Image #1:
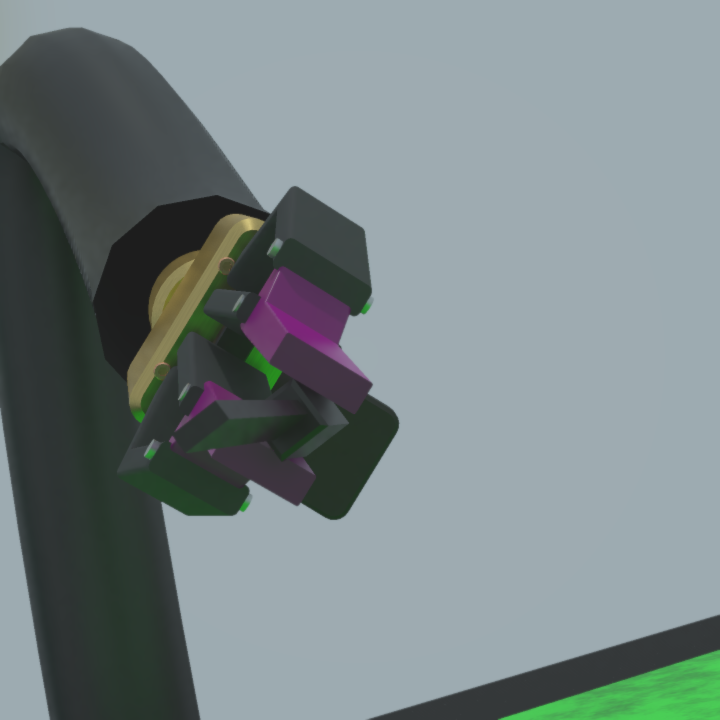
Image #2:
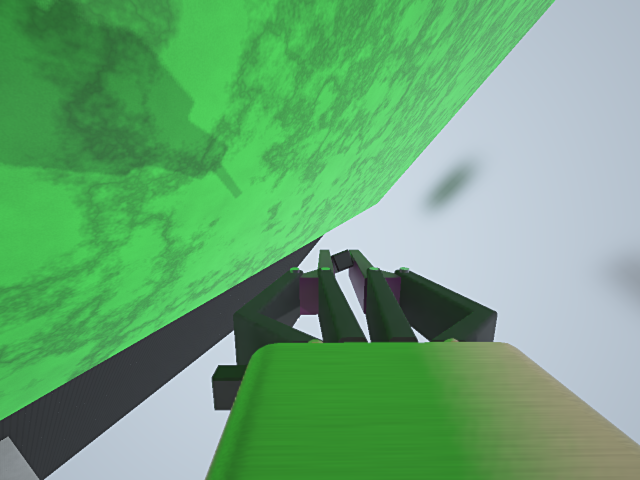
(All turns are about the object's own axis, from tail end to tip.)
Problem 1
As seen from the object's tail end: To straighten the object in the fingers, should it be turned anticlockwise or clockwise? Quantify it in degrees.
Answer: 21° clockwise

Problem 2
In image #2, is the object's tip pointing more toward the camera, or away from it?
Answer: Away

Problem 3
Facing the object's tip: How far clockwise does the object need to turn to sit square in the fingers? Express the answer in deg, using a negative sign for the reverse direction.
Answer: -21

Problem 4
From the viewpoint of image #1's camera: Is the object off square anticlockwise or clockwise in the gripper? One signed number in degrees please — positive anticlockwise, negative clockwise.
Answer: -21

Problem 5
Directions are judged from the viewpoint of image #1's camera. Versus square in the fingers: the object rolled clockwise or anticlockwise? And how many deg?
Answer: 21° clockwise
